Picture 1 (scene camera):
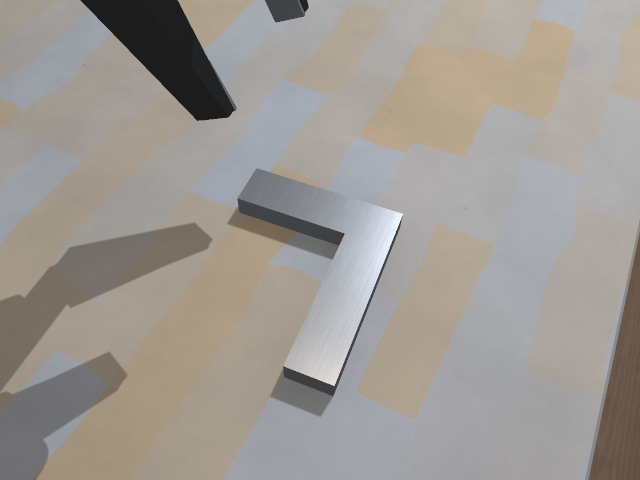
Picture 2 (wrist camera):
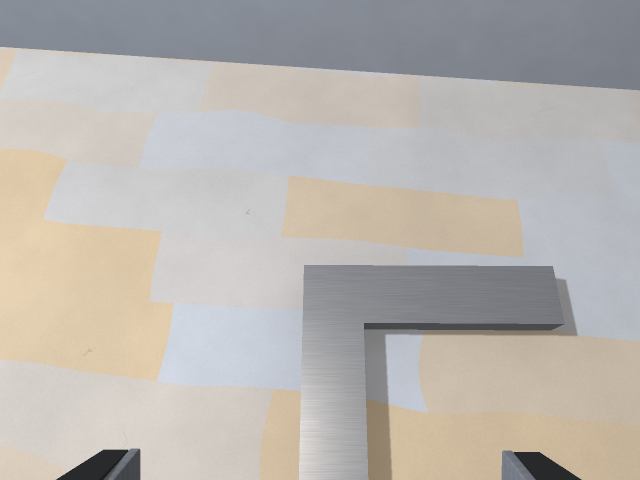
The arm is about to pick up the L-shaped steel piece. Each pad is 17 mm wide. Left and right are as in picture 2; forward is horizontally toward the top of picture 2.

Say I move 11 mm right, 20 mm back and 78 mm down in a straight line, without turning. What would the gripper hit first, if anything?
Nothing
